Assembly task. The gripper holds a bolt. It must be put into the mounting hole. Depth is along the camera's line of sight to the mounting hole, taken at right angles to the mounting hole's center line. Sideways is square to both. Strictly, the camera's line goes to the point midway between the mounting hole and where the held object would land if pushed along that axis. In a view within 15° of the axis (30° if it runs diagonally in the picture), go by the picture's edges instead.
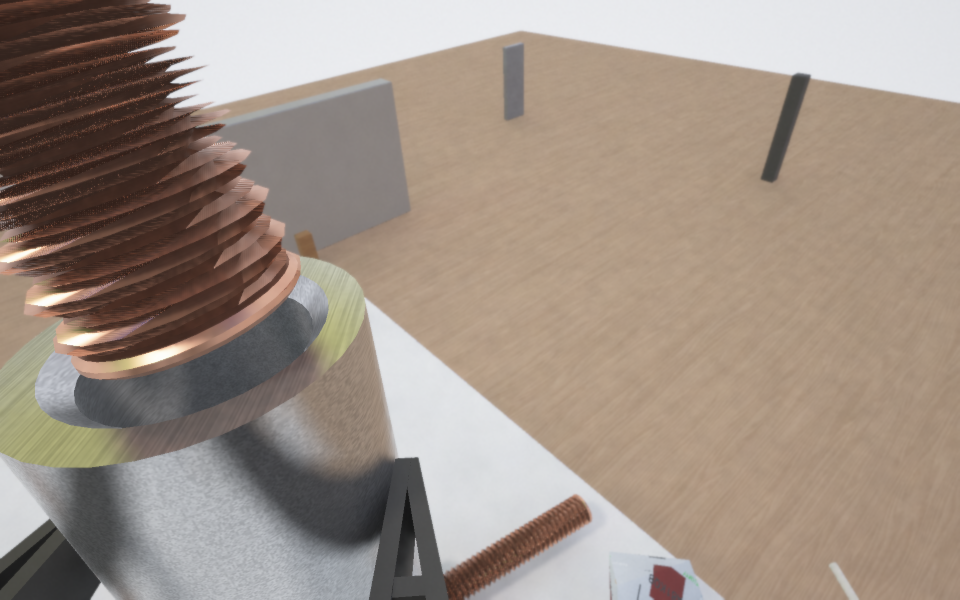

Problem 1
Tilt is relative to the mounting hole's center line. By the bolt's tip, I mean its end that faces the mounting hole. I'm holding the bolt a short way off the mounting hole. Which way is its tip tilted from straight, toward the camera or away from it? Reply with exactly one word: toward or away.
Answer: toward

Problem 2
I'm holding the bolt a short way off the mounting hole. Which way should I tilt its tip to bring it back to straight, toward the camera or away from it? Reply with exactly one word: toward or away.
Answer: away

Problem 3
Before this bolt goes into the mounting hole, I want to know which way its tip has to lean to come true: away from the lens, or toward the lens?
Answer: Away from the lens

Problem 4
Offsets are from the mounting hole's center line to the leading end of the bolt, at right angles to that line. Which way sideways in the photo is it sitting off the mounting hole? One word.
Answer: right

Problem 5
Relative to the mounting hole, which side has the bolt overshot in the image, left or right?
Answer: Right

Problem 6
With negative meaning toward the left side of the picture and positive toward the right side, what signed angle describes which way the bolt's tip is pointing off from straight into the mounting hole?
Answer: +7°

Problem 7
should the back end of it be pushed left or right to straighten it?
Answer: right

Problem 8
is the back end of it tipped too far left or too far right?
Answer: left

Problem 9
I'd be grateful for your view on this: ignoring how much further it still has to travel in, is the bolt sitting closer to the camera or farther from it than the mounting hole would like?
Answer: closer

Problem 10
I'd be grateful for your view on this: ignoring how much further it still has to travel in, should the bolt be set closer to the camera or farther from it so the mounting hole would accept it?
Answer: farther

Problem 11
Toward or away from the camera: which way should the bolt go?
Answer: Away from the camera
